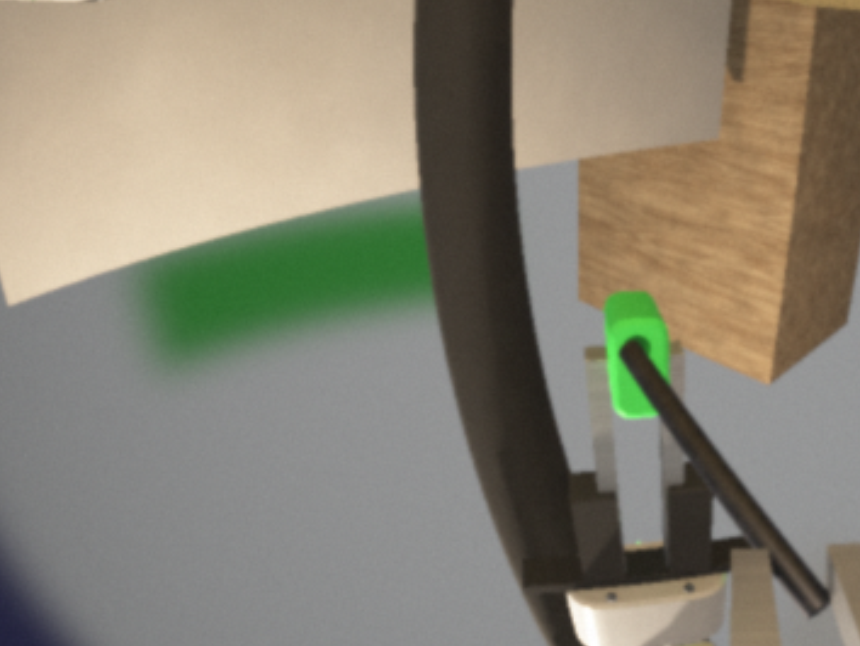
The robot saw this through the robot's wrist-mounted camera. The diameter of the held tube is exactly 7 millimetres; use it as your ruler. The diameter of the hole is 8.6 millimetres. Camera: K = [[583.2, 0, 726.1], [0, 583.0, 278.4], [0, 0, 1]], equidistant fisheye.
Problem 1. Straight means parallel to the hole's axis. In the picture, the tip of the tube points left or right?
left
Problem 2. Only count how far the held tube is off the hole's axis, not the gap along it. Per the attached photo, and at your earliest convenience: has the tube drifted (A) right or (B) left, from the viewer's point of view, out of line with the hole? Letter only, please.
B
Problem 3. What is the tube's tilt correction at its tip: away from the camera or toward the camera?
The tip needs 28° away from the camera.
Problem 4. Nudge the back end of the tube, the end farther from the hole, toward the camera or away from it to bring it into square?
Toward the camera
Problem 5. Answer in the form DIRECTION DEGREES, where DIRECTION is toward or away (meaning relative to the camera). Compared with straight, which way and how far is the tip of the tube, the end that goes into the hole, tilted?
toward 28
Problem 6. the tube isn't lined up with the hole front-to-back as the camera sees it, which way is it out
forward, toward the camera
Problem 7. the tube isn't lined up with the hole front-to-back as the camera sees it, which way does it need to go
back, away from the camera
